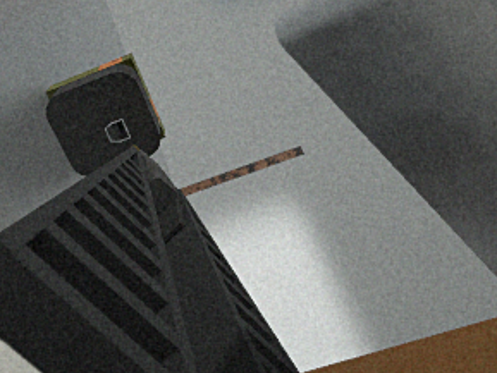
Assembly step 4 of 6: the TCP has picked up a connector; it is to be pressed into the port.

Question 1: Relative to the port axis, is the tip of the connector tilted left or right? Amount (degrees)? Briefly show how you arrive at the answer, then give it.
Tip at (134, 156)
30 mm back along its center line: (153, 187)
If it were straight, that would be at (132, 198)
The difference has a component of 20.2 px right
At about 3.01 px/mm, that's 20.2 / 3.01 = 6.7 mm
Its rear end leans asin(6.7 / 30) = 13° that way, so its tip points left
Answer: 13° left
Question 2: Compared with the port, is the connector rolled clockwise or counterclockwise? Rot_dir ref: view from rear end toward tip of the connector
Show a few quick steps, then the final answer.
Across its tip, its midline runs from (128, 163) to (140, 149)
Matched to the port, that would run from (126, 160) to (142, 152)
So it's rolled about 23° counterclockwise
Answer: counterclockwise
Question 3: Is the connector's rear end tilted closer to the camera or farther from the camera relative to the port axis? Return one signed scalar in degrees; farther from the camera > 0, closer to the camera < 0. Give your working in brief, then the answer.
Tip at (134, 156)
30 mm back along its center line: (153, 187)
If it were straight, that would be at (132, 198)
The difference has a component of 11.1 px closer to the camera
At about 2.65 px/mm, that's 11.1 / 2.65 = 4.2 mm
Its rear end leans asin(4.2 / 30) = 8° that way, so its tip points farther from the camera
Answer: -8
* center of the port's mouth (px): (117, 131)
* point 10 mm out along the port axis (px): (115, 141)
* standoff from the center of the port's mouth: 18.0 mm
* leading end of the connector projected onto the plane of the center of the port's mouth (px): (135, 138)
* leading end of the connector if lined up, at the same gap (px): (114, 149)
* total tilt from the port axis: 15°
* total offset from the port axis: 8.6 mm
